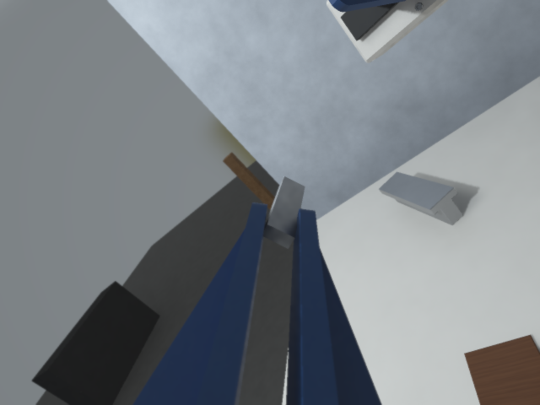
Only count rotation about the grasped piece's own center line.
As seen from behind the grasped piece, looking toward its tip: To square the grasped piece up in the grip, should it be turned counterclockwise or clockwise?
counterclockwise

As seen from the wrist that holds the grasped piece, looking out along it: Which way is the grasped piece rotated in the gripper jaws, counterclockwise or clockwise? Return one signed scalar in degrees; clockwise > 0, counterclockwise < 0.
19

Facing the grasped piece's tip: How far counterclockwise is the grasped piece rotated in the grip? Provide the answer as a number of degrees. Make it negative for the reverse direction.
19
